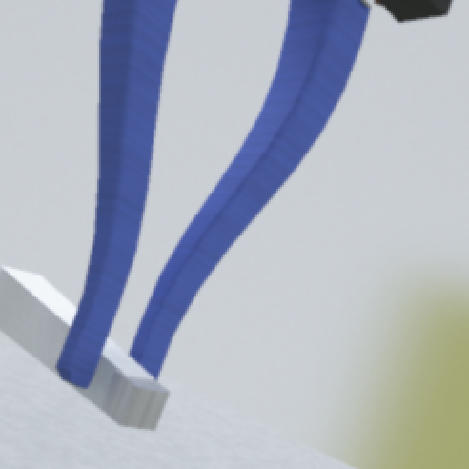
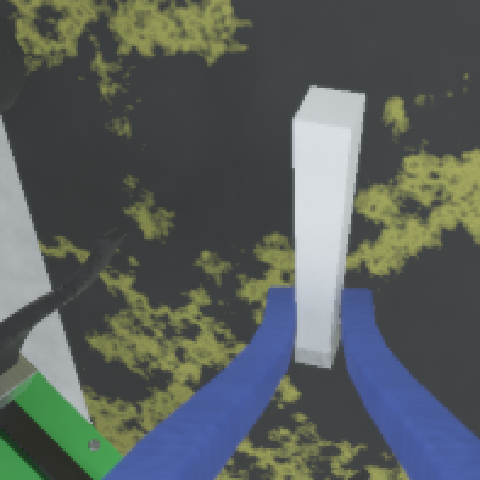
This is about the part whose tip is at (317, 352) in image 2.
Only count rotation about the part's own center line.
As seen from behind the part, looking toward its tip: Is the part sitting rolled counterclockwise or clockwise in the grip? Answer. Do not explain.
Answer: Clockwise
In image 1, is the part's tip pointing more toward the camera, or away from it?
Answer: Toward
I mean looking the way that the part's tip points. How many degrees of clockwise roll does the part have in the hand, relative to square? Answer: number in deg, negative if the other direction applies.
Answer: 12
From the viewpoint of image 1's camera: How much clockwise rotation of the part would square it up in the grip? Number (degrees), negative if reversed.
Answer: 12
